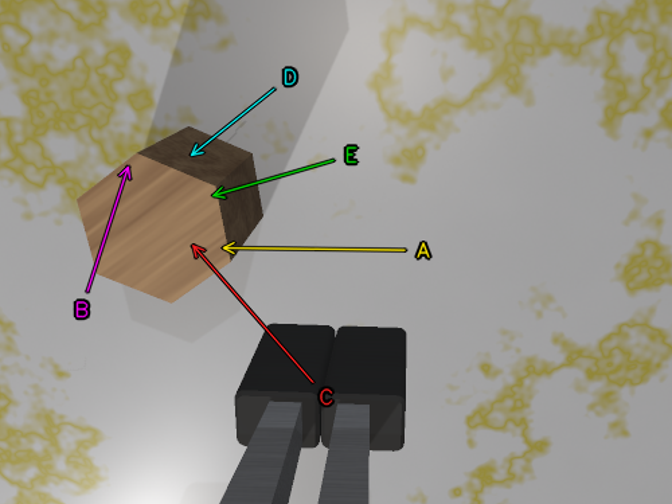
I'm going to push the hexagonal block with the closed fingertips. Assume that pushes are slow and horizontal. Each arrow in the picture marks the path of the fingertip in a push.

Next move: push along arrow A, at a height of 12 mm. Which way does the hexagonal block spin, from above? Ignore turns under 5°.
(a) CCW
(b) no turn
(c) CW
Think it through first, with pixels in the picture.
The push goes from [405, 250] to [223, 247].
In the picture, it goes mostly left.
The center of mass is at [180, 208]. Projected to the push's height, it's at [188, 202].
The push's line passes below the center of mass.
Pushing left, below the center of mass, turns it clockwise.
Answer: c
